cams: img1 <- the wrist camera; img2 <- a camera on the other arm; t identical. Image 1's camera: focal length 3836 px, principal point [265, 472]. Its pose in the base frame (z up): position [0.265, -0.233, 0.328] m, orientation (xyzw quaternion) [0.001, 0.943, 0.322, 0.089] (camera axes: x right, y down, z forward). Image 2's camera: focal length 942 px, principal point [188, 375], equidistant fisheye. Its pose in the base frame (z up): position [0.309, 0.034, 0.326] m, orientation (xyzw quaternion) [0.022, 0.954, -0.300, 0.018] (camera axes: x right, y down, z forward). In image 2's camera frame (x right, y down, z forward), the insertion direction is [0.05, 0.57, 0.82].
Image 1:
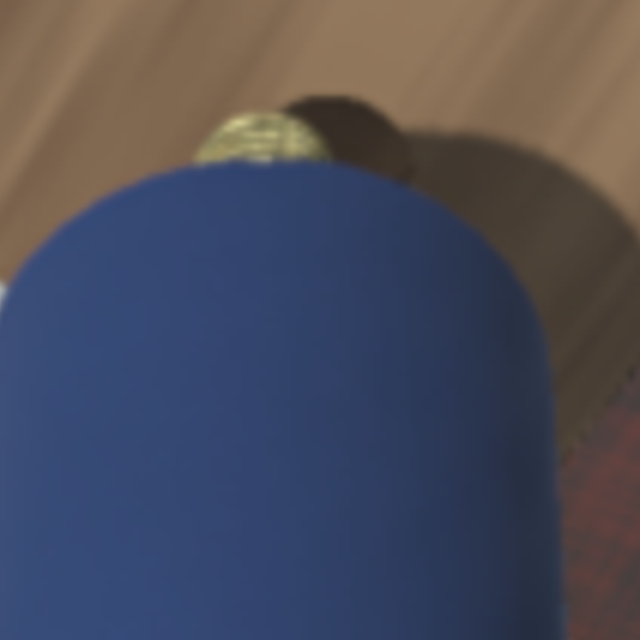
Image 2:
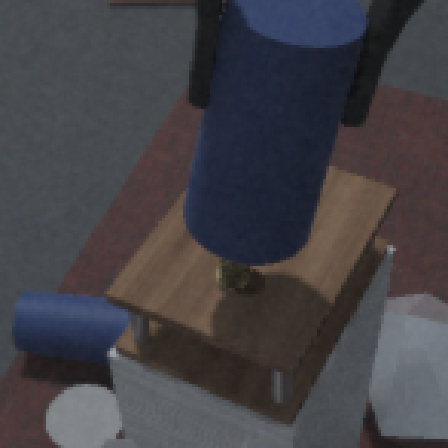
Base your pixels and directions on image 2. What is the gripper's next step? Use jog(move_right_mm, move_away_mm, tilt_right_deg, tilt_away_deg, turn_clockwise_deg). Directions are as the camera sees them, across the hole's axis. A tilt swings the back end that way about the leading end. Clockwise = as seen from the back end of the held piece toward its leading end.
jog(3.7, 0.0, -10, 0, 0)
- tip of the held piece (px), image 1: [265, 168]
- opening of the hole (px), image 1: [335, 160]
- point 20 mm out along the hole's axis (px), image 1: [276, 366]
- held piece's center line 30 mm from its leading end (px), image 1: [265, 496]
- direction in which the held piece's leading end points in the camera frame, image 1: [0.00, -0.61, 0.79]
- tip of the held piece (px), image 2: [232, 278]
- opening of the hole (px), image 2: [247, 281]
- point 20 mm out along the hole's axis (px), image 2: [247, 226]
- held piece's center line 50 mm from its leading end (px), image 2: [269, 123]
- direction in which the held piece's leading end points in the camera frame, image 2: [-0.12, 0.57, 0.81]
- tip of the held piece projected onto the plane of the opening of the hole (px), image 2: [232, 282]
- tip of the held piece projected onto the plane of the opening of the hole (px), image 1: [270, 154]
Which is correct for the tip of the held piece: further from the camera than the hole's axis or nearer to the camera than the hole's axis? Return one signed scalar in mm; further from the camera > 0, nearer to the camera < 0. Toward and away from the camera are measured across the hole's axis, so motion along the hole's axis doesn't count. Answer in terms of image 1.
1
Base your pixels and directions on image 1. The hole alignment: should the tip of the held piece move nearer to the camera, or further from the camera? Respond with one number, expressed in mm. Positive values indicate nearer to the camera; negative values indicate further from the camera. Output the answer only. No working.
1
